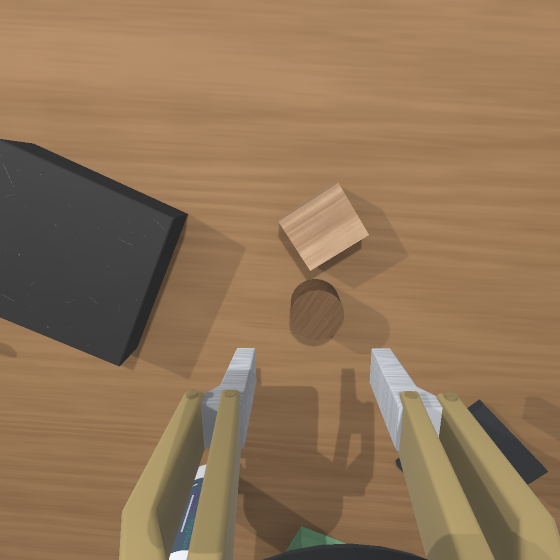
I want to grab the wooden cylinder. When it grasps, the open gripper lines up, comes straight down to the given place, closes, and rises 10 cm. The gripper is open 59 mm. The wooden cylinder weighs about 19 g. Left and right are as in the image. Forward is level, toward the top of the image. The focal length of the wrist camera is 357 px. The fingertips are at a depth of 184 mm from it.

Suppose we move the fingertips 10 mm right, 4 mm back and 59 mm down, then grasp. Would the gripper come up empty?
Yes

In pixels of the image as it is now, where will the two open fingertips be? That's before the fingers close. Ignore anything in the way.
[279, 327] and [367, 328]

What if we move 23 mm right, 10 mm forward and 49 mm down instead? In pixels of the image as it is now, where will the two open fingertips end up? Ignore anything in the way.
[299, 313] and [392, 314]

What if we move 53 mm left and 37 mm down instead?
[176, 334] and [270, 334]

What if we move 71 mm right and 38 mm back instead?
[387, 430] and [499, 431]

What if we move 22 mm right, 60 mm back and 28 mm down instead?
[295, 428] and [389, 429]
